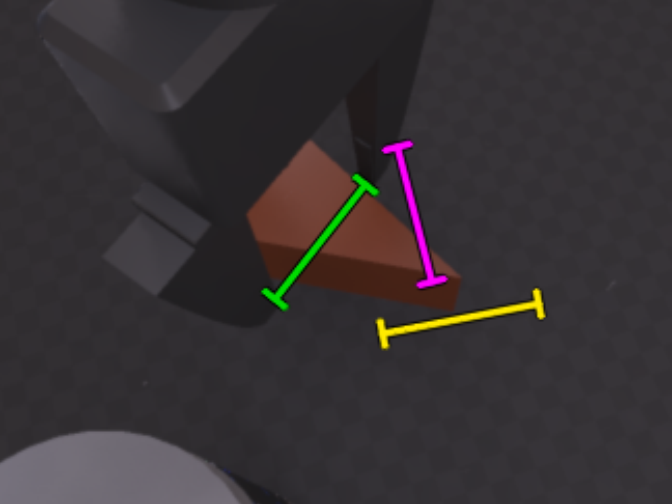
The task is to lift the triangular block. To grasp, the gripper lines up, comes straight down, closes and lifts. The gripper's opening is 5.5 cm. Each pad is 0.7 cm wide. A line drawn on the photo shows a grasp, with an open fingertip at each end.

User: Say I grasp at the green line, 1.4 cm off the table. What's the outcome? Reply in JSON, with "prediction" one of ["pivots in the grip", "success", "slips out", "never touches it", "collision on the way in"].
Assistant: {"prediction": "success"}
